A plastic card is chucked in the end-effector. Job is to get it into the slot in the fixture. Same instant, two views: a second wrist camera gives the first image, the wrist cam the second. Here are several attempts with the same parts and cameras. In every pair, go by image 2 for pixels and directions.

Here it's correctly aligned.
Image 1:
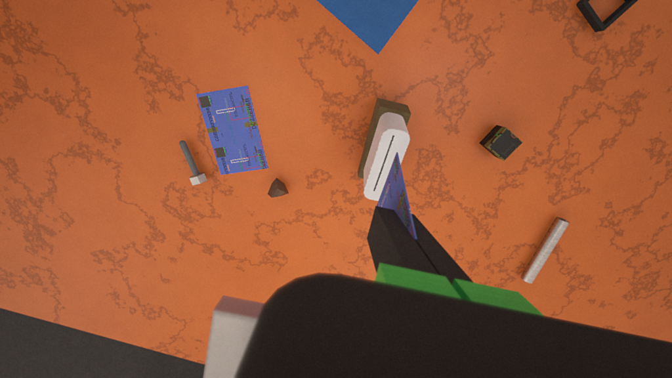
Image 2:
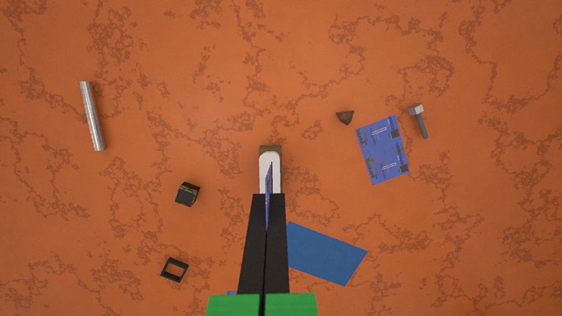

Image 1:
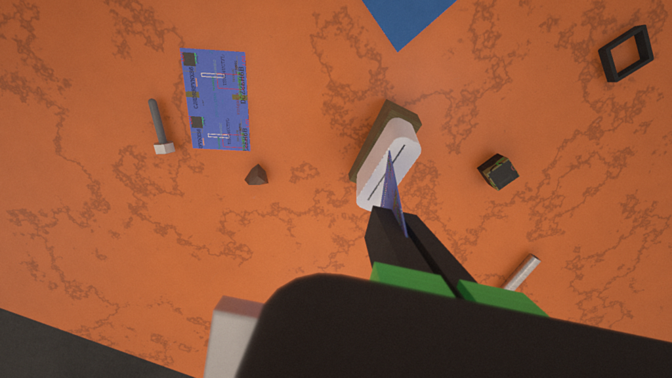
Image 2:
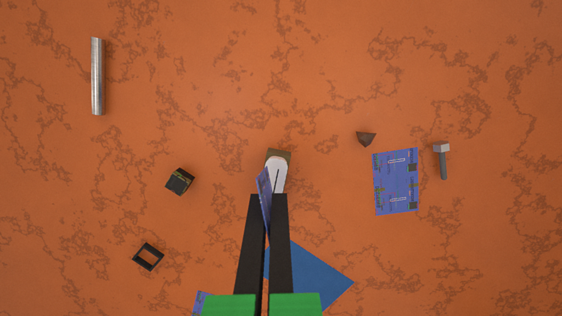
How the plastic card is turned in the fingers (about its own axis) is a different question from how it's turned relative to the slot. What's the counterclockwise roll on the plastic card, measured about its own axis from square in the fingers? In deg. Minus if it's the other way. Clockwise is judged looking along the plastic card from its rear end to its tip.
10

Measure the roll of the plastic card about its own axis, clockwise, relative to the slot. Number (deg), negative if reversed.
-23

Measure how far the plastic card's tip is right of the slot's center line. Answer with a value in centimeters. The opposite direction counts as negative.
0.0
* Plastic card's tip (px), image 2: [272, 192]
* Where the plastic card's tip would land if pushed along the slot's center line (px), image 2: [272, 191]
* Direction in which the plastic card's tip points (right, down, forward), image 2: [0.02, -0.06, 1.00]

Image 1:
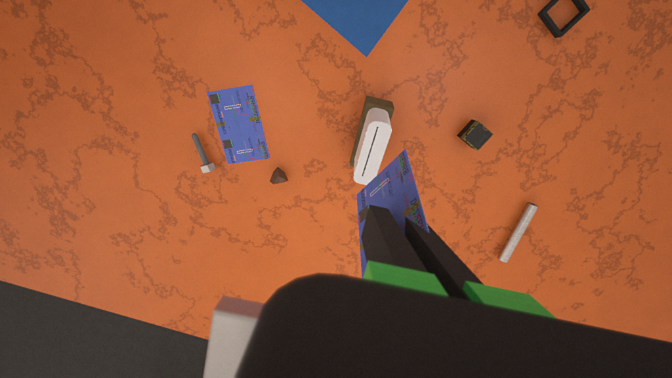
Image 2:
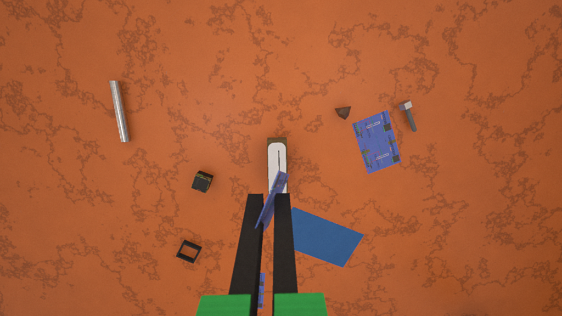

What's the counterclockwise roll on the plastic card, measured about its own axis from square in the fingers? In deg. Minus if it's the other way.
-24

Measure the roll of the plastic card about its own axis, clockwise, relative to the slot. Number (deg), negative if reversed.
23

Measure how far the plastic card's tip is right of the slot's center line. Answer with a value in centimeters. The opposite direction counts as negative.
-0.1
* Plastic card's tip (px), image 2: [278, 200]
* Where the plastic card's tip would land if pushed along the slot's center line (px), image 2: [278, 186]
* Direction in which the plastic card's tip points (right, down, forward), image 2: [0.11, 0.10, 0.99]

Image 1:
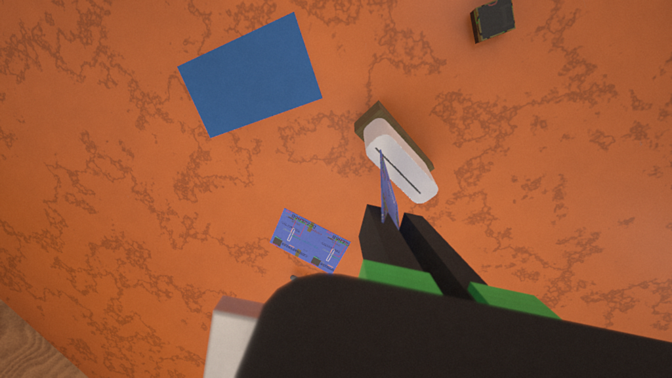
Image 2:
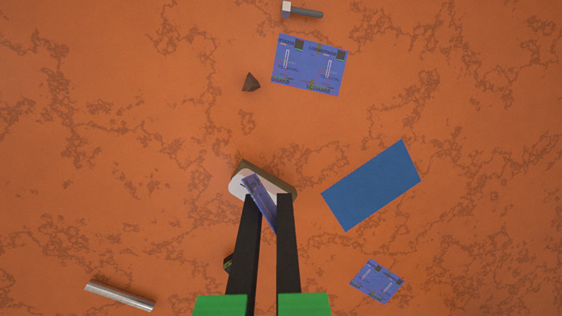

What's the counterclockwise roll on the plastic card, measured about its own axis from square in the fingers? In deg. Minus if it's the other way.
31

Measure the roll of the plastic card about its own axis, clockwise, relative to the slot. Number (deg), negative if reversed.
26

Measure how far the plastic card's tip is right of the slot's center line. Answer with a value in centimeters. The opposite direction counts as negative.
0.6
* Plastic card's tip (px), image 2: [269, 196]
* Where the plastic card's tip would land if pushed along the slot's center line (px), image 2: [270, 194]
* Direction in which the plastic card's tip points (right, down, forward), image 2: [-0.01, 0.02, 1.00]
